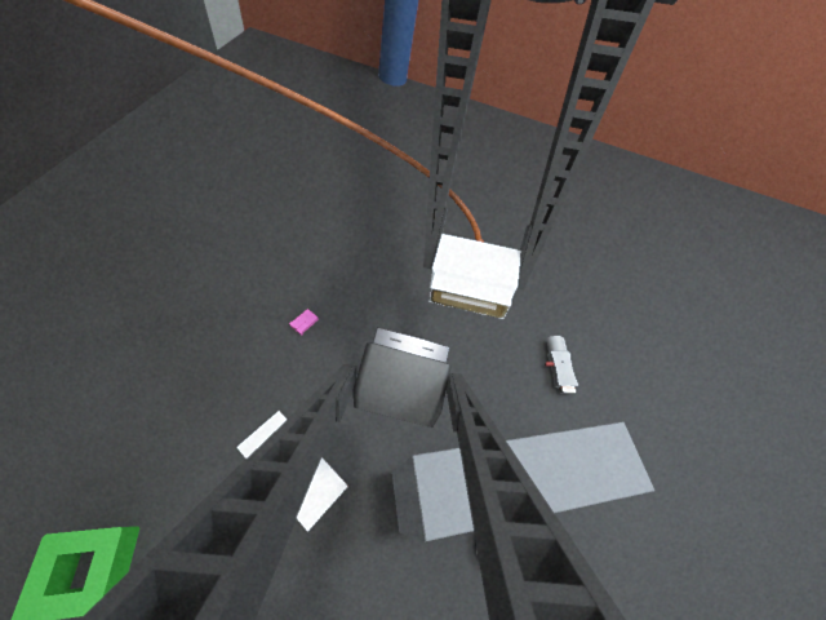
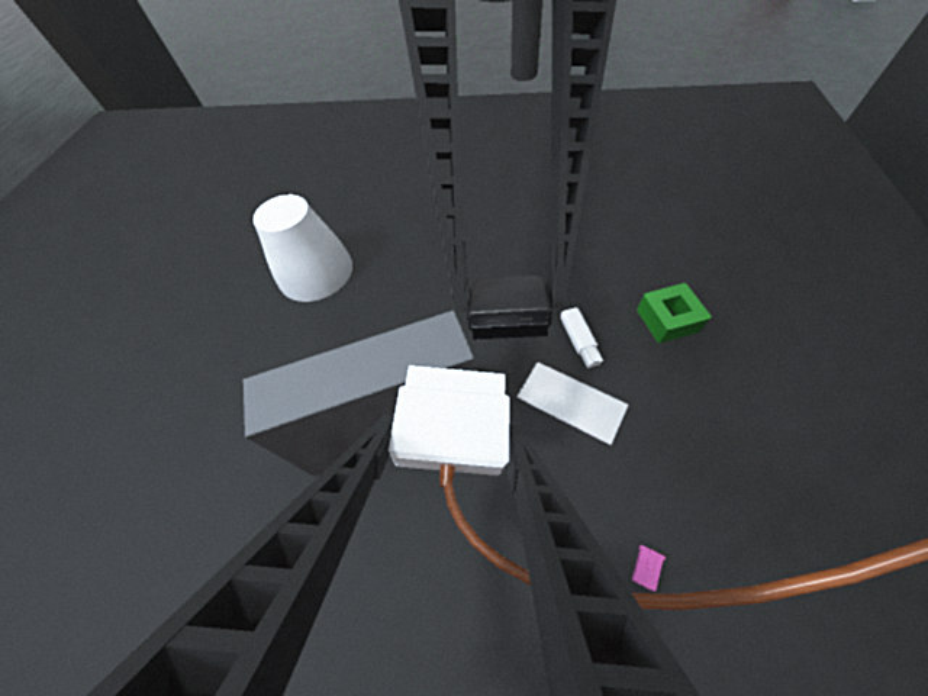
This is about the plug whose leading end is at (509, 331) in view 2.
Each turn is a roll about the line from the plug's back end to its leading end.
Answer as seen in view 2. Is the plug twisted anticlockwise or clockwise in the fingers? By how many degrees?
Anticlockwise, 8°
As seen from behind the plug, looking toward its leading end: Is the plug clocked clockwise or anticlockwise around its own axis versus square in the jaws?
Clockwise
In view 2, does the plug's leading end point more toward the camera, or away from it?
Toward
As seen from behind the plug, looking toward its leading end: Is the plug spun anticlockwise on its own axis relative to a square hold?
No
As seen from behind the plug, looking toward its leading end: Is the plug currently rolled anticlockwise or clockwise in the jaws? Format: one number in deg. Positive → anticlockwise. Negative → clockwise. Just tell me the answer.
-8
